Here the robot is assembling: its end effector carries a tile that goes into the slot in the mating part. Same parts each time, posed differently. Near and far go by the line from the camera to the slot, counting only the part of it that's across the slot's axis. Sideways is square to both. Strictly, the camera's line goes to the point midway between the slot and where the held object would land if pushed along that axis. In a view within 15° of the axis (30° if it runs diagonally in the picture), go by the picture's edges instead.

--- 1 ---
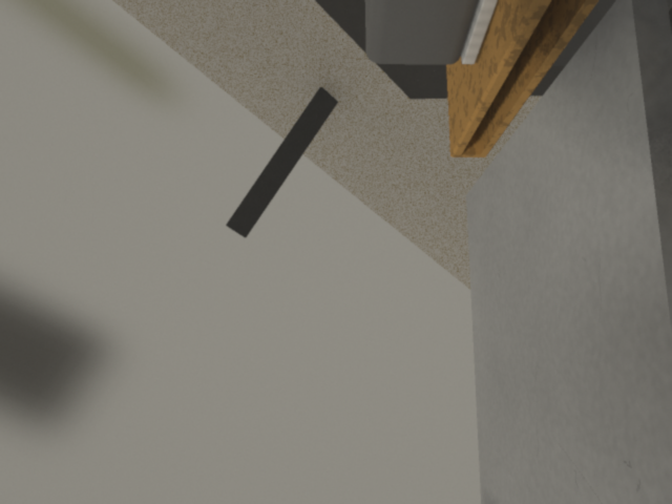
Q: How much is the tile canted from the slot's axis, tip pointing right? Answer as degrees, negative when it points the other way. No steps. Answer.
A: 0
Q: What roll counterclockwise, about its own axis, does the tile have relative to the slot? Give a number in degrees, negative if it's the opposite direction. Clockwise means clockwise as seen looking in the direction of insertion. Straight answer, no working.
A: 0
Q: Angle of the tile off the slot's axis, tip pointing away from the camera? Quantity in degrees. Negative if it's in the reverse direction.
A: 0
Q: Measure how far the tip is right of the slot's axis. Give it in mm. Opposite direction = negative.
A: 0
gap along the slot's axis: 7 mm

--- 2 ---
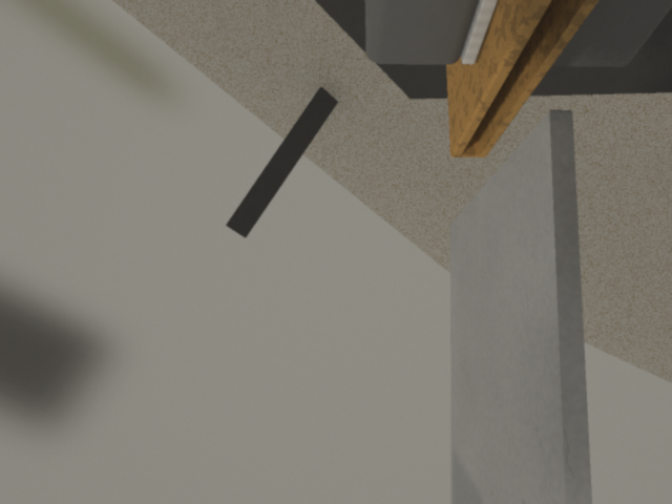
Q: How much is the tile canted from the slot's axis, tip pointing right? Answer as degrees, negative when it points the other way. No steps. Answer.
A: +2
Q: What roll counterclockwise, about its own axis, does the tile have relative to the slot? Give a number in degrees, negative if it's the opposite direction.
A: -1
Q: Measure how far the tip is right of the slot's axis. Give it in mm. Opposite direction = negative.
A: -5
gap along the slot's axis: 8 mm

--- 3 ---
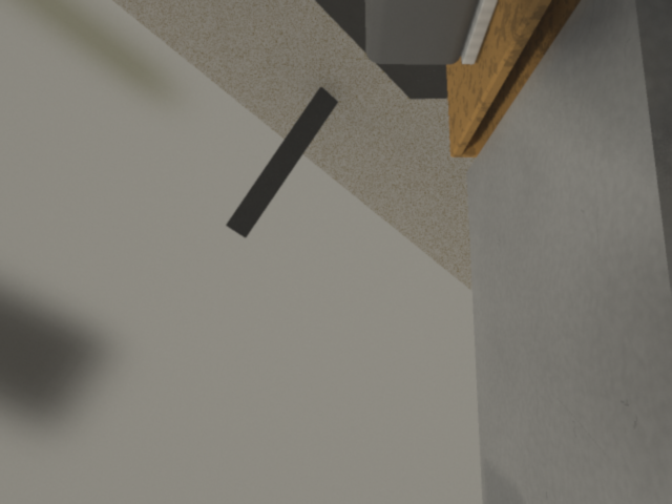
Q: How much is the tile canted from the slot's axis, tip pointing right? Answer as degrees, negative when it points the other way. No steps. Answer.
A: 0
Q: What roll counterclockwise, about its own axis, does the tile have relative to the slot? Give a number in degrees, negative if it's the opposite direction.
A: 0
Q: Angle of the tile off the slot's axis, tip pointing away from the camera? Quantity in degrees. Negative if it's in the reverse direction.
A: 0
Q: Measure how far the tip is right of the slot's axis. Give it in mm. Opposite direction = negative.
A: 0
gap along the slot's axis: 3 mm

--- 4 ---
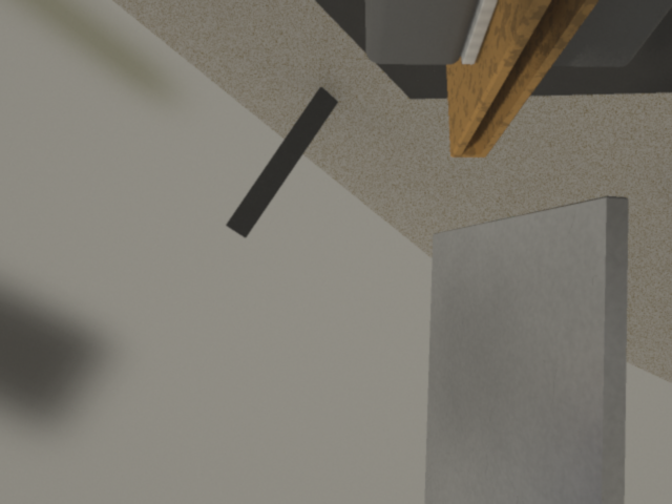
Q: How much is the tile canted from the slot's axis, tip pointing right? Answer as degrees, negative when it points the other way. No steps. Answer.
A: +5
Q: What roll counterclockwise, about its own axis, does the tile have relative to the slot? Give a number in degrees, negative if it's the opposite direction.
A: -10
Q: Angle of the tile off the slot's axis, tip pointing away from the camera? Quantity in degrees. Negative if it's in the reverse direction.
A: -7
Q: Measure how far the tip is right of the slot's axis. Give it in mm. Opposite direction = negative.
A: -4
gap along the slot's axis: 15 mm

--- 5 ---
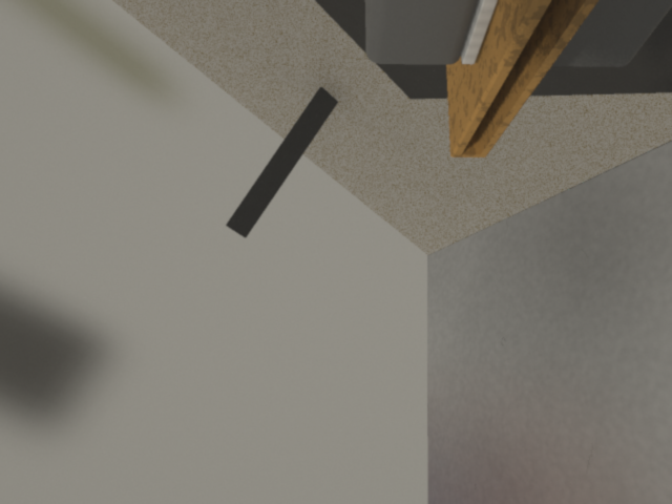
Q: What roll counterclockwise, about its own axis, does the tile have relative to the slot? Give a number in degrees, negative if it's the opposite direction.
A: -26
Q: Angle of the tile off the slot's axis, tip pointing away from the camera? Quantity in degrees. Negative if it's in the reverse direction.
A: +9
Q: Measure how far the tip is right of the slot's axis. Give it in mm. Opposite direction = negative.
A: +3
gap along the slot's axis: 16 mm

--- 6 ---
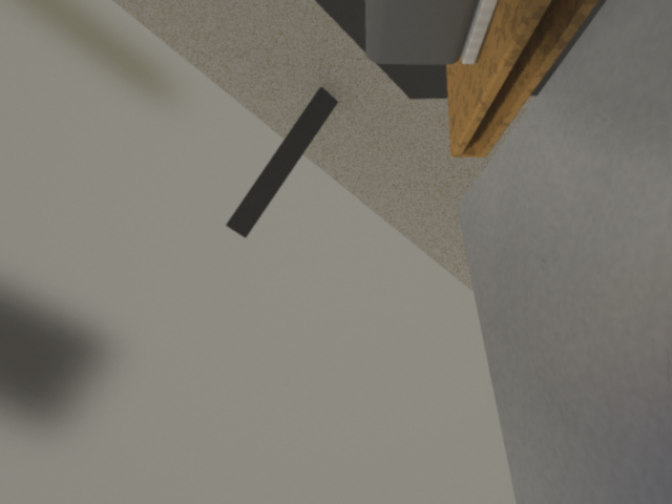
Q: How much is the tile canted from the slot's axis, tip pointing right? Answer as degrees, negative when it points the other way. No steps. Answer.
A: -10
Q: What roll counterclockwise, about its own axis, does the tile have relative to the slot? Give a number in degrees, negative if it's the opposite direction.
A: -11
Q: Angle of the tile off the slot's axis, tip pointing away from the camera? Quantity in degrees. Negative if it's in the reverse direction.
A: +11
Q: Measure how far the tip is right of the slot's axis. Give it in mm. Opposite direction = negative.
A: +4
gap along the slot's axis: 7 mm

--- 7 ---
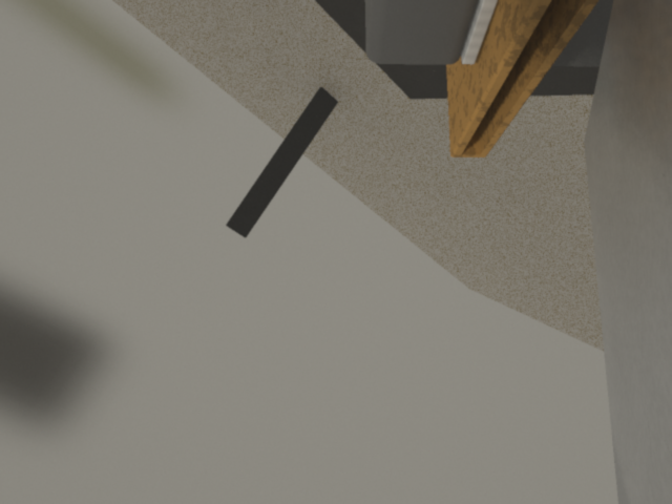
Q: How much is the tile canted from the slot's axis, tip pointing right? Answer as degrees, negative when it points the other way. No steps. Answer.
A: 0
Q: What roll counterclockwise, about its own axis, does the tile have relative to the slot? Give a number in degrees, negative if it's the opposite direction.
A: +20
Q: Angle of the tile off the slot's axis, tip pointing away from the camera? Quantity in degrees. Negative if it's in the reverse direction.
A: 0
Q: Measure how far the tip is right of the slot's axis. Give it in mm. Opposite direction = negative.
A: +10
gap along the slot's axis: 5 mm

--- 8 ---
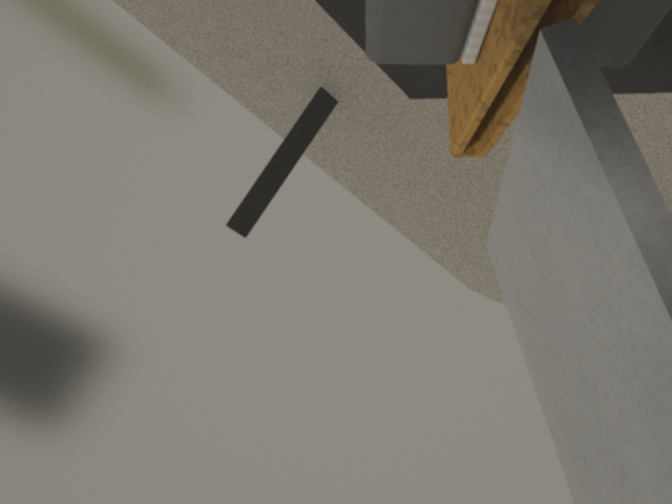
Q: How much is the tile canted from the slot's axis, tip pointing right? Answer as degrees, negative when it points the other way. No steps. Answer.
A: -15
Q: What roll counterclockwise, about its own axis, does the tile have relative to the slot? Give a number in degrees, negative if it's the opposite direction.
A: +10
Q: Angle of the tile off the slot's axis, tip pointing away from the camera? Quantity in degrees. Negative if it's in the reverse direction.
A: +4
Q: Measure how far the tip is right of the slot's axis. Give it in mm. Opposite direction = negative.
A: -2
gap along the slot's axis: 14 mm
